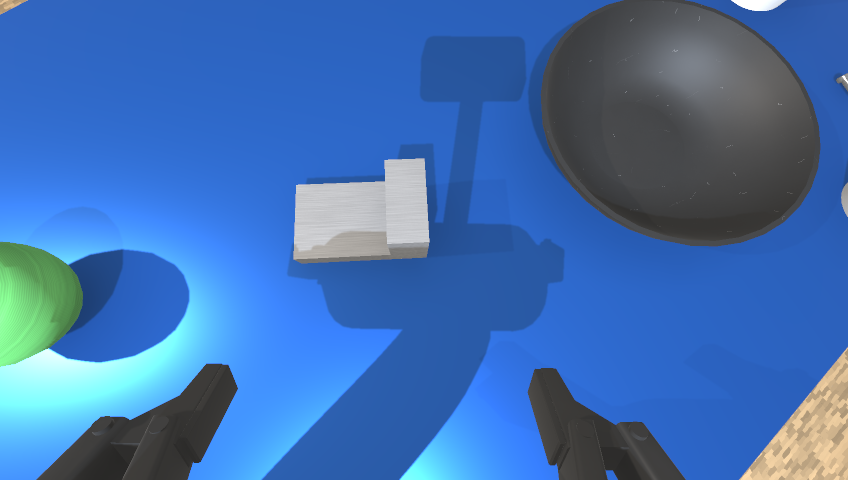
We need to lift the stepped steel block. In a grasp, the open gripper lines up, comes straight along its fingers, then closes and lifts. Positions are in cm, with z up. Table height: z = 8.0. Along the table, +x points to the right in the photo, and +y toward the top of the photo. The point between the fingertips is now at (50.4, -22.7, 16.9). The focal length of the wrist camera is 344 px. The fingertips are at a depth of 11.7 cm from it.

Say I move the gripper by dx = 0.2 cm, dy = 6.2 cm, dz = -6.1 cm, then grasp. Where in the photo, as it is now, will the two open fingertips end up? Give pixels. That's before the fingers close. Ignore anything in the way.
(308, 239) and (490, 243)

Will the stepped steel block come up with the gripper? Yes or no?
Yes

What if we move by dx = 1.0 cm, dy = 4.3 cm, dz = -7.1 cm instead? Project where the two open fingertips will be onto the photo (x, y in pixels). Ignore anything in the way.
(325, 277) and (501, 280)

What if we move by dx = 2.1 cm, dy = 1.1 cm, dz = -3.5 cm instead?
(324, 337) and (549, 340)

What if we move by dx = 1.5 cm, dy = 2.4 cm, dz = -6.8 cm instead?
(331, 311) and (515, 314)

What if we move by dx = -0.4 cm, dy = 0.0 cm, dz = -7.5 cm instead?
(296, 355) and (479, 358)

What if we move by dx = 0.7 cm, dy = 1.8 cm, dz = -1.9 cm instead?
(281, 320) and (529, 324)
